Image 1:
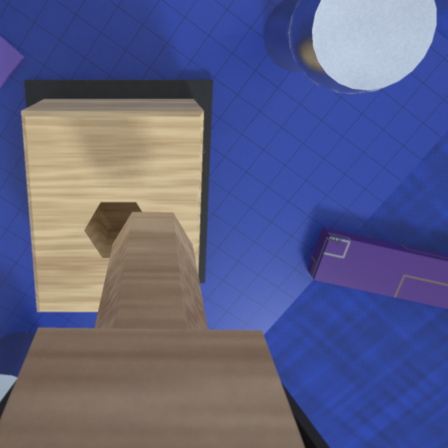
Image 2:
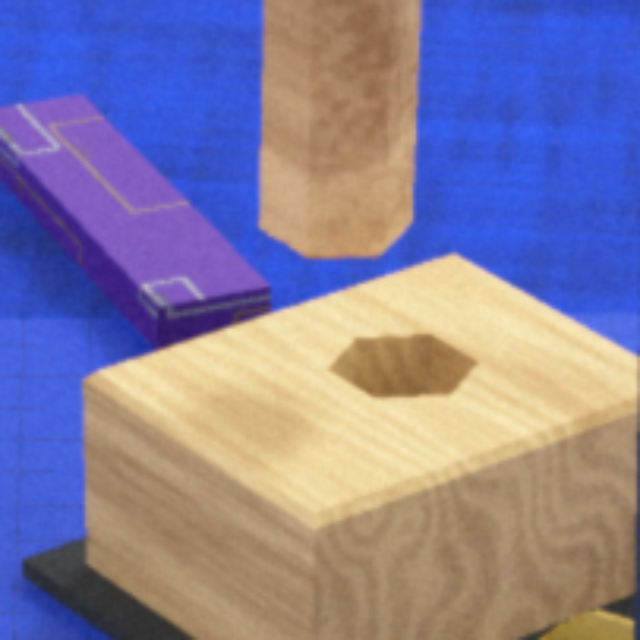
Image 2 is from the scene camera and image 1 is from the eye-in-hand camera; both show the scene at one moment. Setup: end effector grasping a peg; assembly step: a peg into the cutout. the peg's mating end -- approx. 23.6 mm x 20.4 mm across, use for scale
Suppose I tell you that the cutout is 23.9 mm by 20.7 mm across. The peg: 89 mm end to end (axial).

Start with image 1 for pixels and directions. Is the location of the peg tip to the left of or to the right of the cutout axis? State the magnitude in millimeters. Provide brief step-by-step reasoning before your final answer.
Tip at (152, 243), cutout at (118, 230)
Gap along the axis ≈ 19.8 mm
Pushed straight in, it lands at (152, 217)
Its miss has a component of 32.1 px right
Scale that way ≈ 2.93 px/mm
Offset = 32.1 / 2.93 = 11.0 mm
Answer: right, 11.0 mm

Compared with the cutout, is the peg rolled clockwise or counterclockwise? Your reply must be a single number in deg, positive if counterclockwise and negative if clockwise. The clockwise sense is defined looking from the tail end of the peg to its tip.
0

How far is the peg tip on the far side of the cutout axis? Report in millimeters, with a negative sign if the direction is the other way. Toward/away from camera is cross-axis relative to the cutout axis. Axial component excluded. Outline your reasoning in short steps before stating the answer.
Image 1: tip at (152, 243), cutout at (118, 230)
Image 2: tip at (335, 231), cutout at (403, 365)
Let g be the gap along the axis, d the offset away from image 1's camera, and s the offset to the right in image 1
s ≈ 11.0 mm
In image 1 it looks 2.2 mm out along the axis: 0.41 g + 0.91 d - 0.08 s = 2.2
In image 2 it looks 20.3 mm out along the axis: 0.89 g + 0.26 d + 0.37 s = 20.3
Solving: g = 19.9 mm, d = -5.6 mm
Answer: -5.6

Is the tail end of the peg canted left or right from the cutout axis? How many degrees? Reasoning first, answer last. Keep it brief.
Tip at (152, 243)
50 mm back along its center line: (150, 361)
If it were straight, that would be at (155, 359)
The difference has a component of 4.7 px left
At about 5.37 px/mm, that's 4.7 / 5.37 = 0.9 mm
Its tail end leans asin(0.9 / 50) = 1° that way, so its tip points right
Answer: left, 1 degree
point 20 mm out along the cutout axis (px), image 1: (114, 257)
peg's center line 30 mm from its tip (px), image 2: (341, 48)
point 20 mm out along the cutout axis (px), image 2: (405, 247)
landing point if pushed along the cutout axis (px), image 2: (334, 347)
